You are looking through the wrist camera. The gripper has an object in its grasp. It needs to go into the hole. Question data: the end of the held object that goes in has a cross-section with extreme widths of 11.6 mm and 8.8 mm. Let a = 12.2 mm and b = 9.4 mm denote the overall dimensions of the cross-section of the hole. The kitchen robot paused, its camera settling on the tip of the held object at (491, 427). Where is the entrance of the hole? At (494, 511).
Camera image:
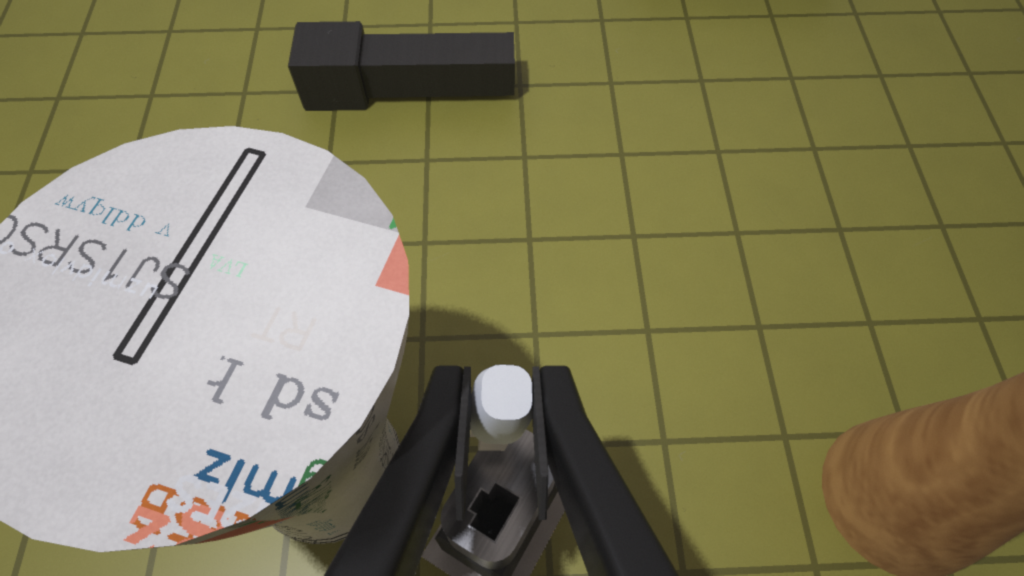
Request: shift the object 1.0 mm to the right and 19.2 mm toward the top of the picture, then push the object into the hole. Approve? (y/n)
No. That move goes the wrong way. Swing the object's rear end 7° to the left and 4° toward the top of the picture, pivoting on its lower end. Twist it 31° clockwise, as seen from its rear end. Shift the object 1.0 mm to the right and 19.2 mm toward the bottom of the picture. Then slide it straight in.
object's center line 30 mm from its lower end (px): (504, 396)
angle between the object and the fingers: 52°
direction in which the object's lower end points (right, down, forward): [-0.12, 0.41, 0.90]
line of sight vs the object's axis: 14°
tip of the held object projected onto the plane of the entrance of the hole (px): (492, 436)
